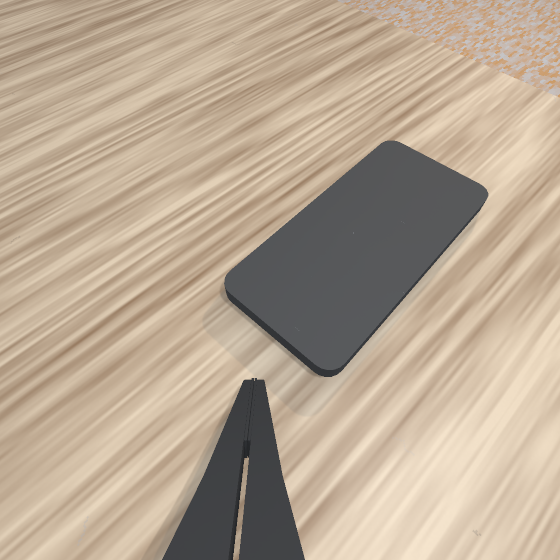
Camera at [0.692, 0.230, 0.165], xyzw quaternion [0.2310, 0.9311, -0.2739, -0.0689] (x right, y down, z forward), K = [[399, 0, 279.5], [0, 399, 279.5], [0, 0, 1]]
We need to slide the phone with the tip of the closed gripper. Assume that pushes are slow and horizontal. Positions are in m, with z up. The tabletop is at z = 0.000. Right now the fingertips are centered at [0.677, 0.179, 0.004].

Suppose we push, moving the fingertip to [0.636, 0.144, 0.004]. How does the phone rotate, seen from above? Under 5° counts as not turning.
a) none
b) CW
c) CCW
b

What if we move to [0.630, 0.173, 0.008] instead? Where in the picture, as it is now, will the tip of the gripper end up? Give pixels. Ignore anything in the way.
[344, 322]

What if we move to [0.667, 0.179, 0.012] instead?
[274, 368]

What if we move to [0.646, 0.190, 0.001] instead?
[332, 378]
